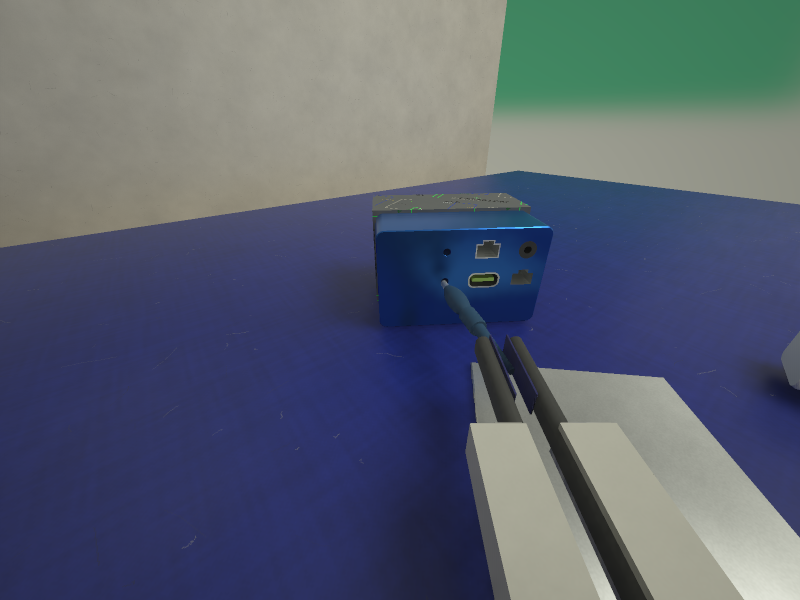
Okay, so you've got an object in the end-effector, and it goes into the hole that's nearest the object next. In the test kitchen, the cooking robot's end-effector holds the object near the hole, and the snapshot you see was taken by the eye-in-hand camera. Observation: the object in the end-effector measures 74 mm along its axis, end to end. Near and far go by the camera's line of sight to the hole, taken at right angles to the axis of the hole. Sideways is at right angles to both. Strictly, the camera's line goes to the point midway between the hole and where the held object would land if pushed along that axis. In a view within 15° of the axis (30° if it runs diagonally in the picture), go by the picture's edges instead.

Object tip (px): (443, 283)
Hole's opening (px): (444, 281)
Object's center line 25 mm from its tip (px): (460, 305)
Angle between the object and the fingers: 13°
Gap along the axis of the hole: 0.002 m
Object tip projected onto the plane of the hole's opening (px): (442, 281)
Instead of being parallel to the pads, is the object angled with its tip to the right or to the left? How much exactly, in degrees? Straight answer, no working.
13° left
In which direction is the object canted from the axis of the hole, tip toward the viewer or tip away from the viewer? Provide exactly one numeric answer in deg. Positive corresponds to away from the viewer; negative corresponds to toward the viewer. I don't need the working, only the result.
-4
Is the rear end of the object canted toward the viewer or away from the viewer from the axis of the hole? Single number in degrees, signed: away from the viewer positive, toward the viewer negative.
4
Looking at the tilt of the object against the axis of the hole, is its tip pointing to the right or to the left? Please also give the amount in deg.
8° left
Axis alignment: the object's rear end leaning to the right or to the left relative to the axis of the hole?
Right
